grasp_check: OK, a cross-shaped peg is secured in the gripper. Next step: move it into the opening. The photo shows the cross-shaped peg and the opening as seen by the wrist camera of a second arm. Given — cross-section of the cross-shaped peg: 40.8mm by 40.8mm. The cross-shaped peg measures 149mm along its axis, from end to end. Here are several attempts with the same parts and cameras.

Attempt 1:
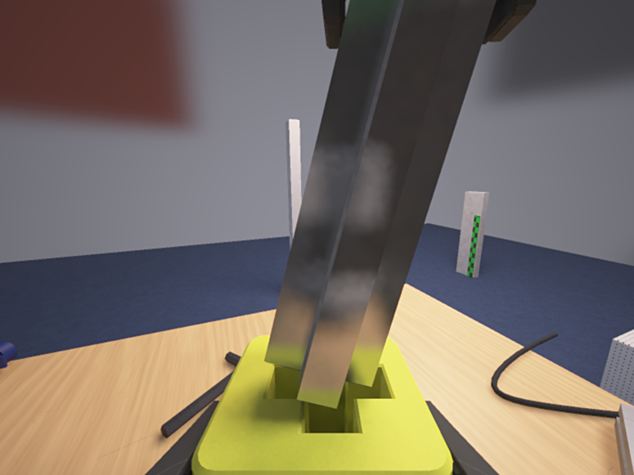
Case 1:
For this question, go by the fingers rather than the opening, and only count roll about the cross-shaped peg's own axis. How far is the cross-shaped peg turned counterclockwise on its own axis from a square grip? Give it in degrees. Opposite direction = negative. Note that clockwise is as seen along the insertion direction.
4
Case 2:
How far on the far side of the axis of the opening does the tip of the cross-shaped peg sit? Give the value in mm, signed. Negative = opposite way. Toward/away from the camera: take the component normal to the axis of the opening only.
0
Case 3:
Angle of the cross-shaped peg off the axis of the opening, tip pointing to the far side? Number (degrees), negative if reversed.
0
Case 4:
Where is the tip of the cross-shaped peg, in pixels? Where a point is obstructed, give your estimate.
(317, 365)
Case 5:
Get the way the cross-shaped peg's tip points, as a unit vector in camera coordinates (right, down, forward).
[-0.25, 0.95, 0.17]

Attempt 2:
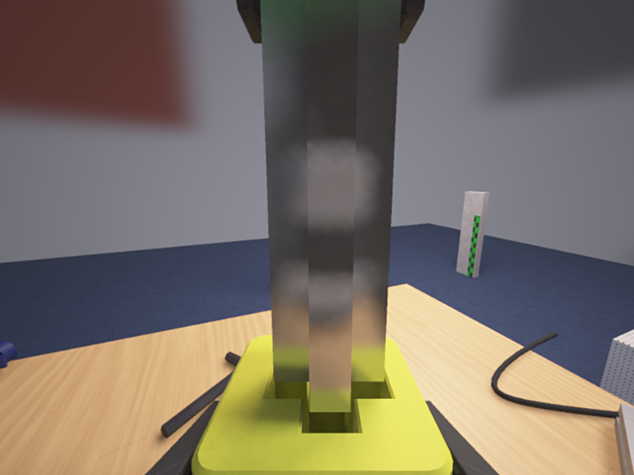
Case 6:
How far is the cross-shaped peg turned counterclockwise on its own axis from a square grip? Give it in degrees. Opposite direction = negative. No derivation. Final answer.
0
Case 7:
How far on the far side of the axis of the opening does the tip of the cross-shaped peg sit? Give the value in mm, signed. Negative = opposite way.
0
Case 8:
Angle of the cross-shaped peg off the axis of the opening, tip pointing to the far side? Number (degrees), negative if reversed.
0
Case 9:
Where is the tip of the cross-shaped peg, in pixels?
(328, 372)
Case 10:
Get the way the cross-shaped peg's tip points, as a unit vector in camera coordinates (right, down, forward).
[0.00, 0.99, 0.17]

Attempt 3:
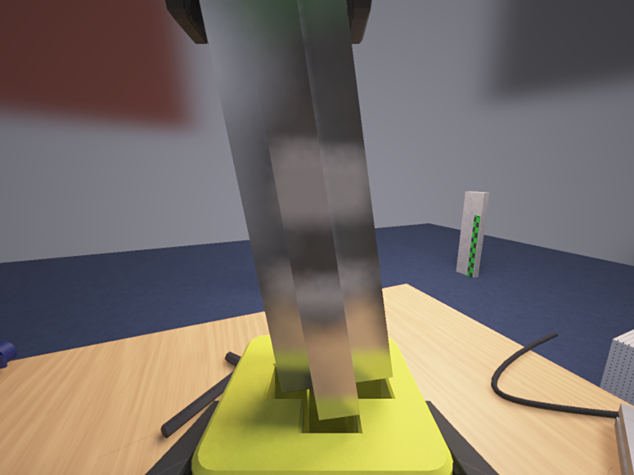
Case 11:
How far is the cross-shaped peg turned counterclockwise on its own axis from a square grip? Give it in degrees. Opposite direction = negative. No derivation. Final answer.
0
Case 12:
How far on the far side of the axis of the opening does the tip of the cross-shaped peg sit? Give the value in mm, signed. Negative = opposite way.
-2
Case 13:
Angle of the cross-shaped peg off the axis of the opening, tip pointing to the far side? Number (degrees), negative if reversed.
1
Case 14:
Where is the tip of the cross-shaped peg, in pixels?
(336, 375)
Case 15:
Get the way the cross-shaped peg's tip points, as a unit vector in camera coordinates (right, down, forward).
[0.16, 0.97, 0.17]

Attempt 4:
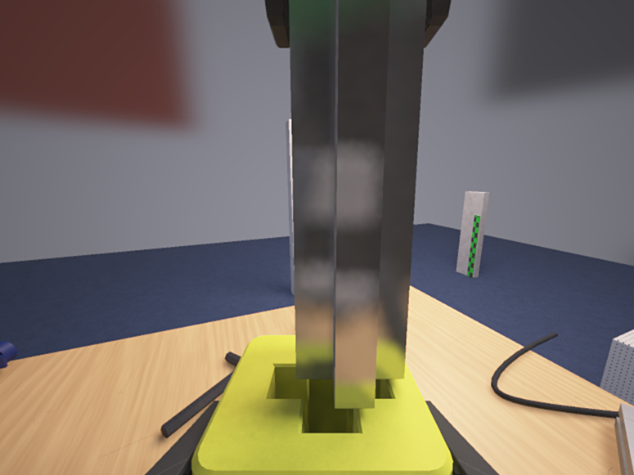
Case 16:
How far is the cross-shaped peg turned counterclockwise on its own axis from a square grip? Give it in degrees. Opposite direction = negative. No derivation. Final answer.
0
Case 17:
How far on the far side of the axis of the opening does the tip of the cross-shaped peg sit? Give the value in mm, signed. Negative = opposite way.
2
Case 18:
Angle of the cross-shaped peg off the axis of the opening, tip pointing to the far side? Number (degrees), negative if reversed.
0
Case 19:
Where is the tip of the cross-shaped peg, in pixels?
(348, 370)
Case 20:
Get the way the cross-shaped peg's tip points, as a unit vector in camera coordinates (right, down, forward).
[0.00, 0.99, 0.17]

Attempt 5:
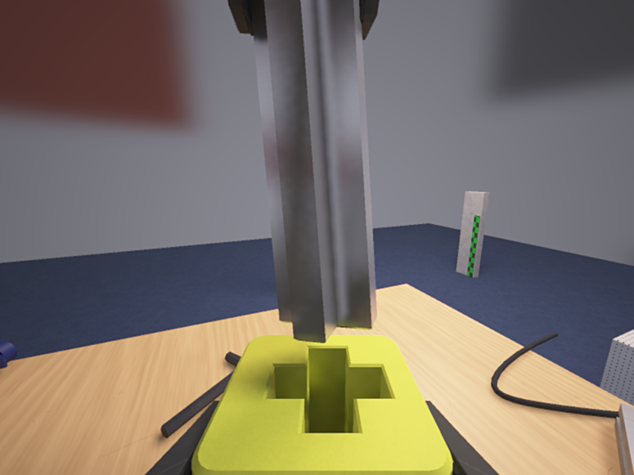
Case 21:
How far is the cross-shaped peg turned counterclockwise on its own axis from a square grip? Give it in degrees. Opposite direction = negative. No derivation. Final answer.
-26
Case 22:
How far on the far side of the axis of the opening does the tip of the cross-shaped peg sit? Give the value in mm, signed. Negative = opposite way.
14
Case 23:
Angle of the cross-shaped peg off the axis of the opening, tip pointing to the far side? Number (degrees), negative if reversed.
-4
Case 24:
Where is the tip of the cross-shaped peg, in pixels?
(327, 321)
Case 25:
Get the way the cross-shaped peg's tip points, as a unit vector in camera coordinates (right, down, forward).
[0.07, 0.99, 0.10]

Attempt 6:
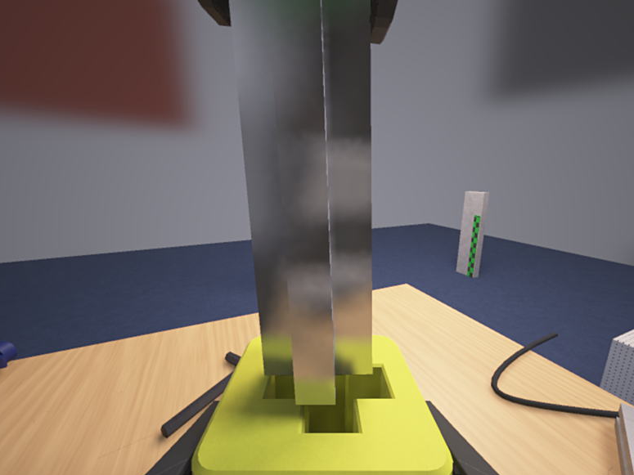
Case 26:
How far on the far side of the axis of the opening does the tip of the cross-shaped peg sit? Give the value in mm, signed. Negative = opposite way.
2
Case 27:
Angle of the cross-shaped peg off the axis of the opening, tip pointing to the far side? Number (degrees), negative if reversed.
1
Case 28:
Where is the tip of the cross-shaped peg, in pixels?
(318, 366)
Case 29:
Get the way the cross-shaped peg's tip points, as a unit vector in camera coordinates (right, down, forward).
[0.04, 0.98, 0.19]

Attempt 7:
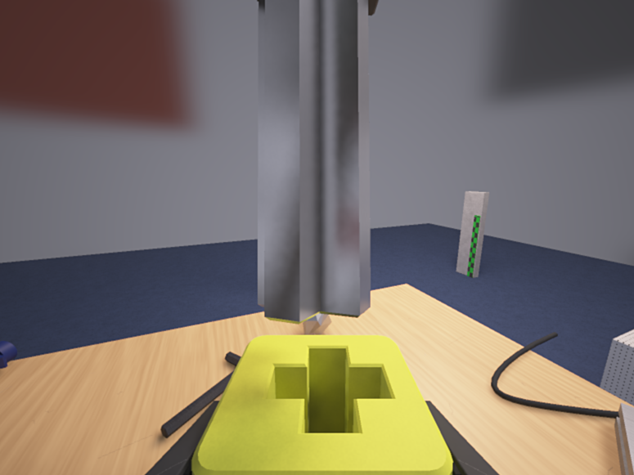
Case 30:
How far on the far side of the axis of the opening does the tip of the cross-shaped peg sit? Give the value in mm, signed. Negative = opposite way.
-1
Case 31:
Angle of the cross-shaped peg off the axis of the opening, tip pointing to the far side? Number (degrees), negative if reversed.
-11
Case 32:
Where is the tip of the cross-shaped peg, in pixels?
(312, 308)
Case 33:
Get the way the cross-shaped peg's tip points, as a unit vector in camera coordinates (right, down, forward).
[0.00, 1.00, -0.03]

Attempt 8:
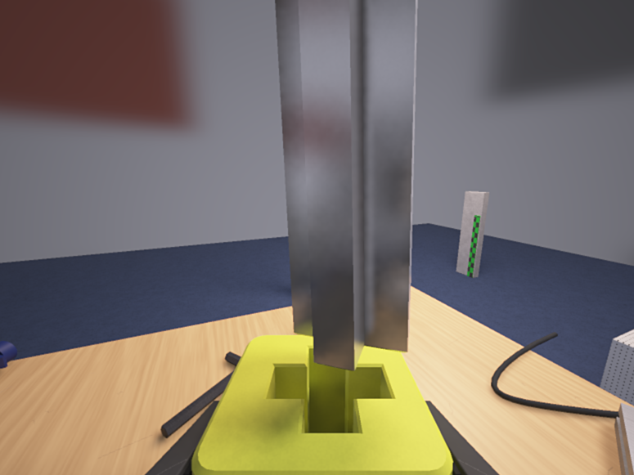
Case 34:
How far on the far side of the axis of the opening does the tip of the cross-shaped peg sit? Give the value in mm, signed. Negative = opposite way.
-2
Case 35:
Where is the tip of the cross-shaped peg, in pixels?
(350, 335)
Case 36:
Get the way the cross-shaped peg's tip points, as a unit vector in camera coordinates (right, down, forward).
[0.03, 0.98, 0.17]
